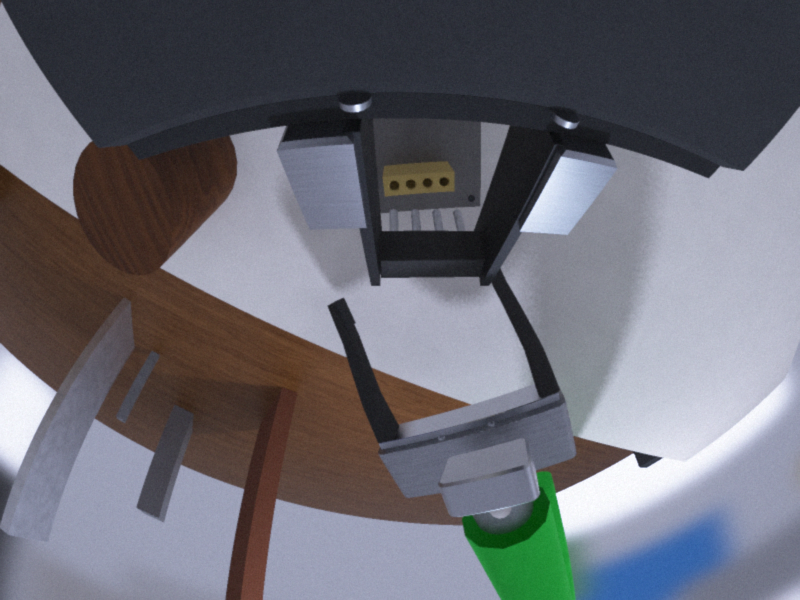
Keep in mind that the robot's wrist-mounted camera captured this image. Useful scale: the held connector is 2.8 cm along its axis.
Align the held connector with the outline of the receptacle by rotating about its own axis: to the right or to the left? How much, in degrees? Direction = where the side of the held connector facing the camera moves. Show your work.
Across its leading end, its midline runs from (390, 212) to (460, 212)
Matched to the receptacle, that would run from (390, 214) to (460, 210)
So it's rolled about 5° to the right
So: left, 5°
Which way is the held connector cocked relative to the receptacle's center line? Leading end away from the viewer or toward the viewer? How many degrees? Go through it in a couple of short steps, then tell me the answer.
Leading end at (425, 212)
20 mm back along its center line: (430, 250)
If it were straight, that would be at (430, 236)
The difference has a component of 15.6 px away from the viewer
At about 2.67 px/mm, that's 15.6 / 2.67 = 5.8 mm
Its back end leans asin(5.8 / 20) = 17° that way, so its leading end points toward the viewer
So: toward, 17°
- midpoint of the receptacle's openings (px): (419, 183)
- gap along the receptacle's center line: 35.6 mm
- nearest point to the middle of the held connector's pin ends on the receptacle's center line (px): (425, 211)
